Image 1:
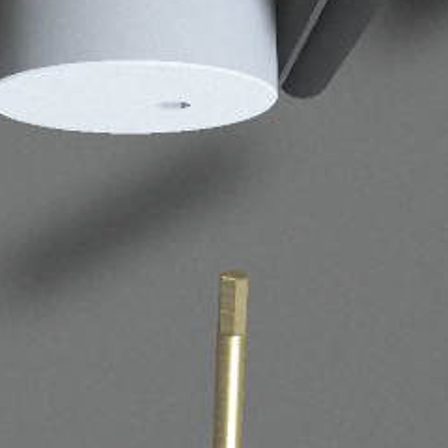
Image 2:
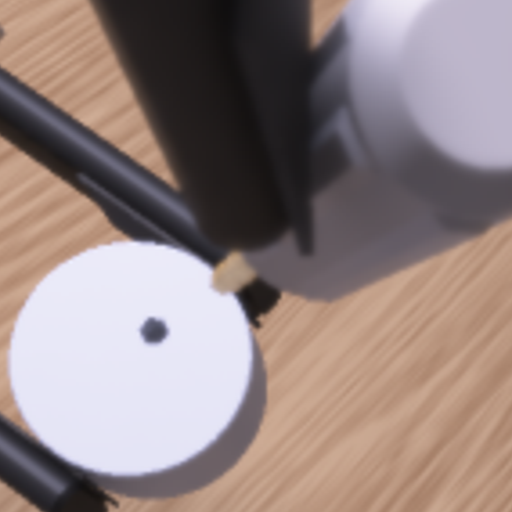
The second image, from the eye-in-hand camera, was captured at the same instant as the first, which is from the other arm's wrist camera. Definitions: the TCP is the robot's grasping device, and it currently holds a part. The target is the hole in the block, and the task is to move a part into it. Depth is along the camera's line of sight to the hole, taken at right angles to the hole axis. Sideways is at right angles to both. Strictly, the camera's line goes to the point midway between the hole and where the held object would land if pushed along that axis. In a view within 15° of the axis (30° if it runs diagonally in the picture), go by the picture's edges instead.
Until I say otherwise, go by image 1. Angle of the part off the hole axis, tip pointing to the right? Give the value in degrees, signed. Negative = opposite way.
2
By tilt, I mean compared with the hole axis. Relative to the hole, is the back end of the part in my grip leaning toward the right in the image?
No
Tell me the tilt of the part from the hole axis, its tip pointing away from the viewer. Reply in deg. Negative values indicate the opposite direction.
-20
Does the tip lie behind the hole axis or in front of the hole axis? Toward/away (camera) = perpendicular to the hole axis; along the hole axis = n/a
behind
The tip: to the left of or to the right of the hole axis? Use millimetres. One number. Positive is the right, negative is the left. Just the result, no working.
9.4
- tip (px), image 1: [233, 274]
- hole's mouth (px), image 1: [172, 105]
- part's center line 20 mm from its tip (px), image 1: [229, 385]
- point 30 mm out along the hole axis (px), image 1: [173, 305]
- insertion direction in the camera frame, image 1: [0.00, -1.00, 0.07]
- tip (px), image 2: [223, 281]
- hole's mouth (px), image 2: [154, 331]
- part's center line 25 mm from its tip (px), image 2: [244, 265]
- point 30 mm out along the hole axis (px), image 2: [118, 278]
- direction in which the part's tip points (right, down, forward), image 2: [-0.29, -0.05, 0.95]
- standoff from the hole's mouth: 25.1 mm
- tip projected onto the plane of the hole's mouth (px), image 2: [244, 325]
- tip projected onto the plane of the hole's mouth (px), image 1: [232, 122]
